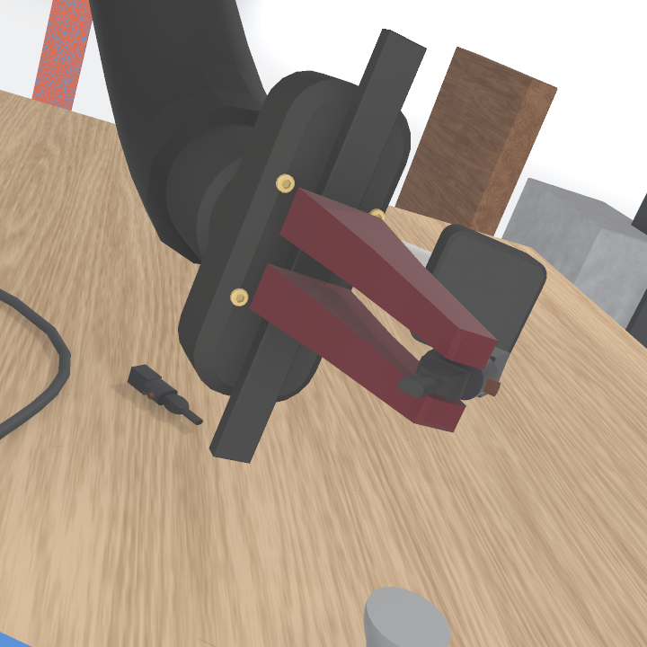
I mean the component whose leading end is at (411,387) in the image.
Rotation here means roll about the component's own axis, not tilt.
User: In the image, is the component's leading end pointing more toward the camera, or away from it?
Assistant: toward

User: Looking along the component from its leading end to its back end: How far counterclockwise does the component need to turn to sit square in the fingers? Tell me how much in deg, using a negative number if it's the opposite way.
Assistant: -4.3

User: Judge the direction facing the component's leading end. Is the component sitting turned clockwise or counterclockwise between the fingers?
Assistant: counterclockwise
